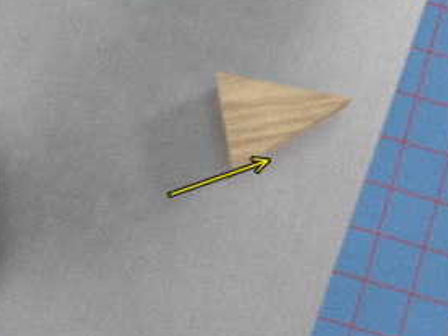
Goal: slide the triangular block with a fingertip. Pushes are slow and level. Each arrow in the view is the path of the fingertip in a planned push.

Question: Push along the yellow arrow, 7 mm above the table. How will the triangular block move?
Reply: It slides, and turns counterclockwise by about 45° (seen from above).
